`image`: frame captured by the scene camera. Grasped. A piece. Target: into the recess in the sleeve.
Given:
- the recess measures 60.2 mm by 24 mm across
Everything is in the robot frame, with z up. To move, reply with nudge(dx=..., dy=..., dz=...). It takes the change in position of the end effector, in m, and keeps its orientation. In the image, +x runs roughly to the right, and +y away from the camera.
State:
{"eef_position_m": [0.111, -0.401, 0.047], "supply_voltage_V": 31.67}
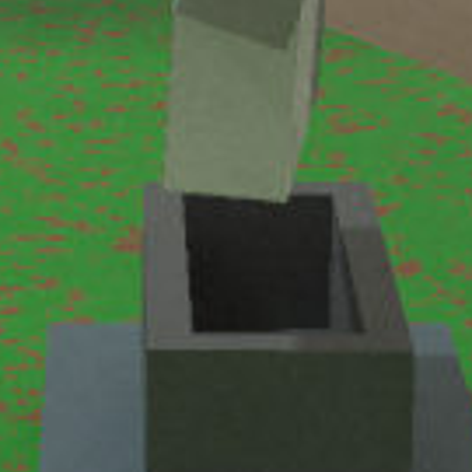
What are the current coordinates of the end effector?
[0.111, -0.401, 0.047]
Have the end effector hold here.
nudge(dx=0.000, dy=0.000, dz=0.000)
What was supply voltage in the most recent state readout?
31.67 V
